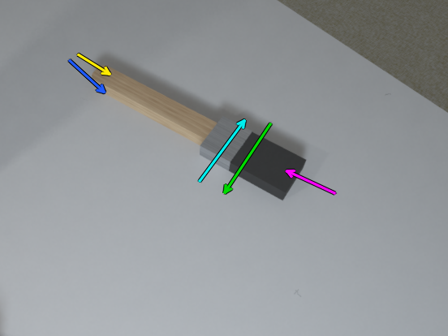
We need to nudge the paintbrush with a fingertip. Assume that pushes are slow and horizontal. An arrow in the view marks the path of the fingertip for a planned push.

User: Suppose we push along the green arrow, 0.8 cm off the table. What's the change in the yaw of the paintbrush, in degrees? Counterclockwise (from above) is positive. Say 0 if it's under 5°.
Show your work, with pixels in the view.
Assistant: The push goes from (270, 123) to (224, 192).
In the view, it goes mostly down.
The center of mass is at (202, 130).
The push's line passes right of the center of mass.
Pushing down, right of the center of mass, turns it clockwise.
Answer: -35
